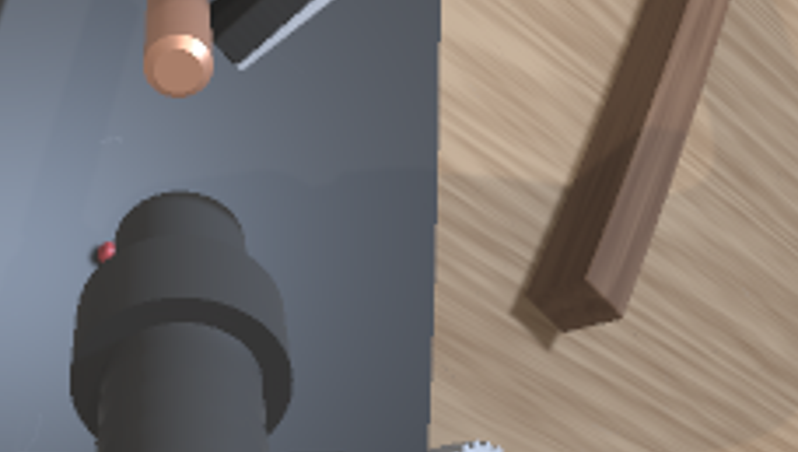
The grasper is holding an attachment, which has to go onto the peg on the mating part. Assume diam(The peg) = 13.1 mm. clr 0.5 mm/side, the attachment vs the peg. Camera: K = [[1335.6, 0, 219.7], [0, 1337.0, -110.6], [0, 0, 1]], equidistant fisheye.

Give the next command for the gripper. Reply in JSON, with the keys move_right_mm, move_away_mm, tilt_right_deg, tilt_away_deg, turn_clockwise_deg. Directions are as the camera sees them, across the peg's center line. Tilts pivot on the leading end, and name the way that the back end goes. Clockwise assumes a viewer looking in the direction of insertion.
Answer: {"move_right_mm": 0.0, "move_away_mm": 0.0, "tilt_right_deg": 0, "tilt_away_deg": 0, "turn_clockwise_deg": 0}
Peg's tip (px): (178, 71)
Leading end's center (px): (179, 246)
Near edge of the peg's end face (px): (178, 48)
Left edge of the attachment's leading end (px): (114, 246)
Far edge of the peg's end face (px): (178, 92)
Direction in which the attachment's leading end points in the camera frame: [-0.03, -0.30, 0.95]
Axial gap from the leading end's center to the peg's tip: 60.4 mm
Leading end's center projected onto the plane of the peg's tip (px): (178, 71)
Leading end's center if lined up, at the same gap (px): (179, 246)
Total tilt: 0.0 deg
